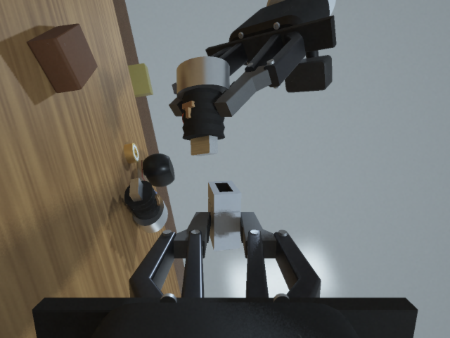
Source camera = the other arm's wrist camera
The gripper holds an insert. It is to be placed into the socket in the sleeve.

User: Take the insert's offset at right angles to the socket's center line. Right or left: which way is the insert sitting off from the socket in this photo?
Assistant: left
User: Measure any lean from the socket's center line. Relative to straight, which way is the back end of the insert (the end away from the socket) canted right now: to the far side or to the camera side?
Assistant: Far side
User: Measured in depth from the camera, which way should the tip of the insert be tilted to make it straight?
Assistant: Away from the camera
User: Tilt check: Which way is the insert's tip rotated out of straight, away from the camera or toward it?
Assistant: The tip is rotated 17° toward the camera.
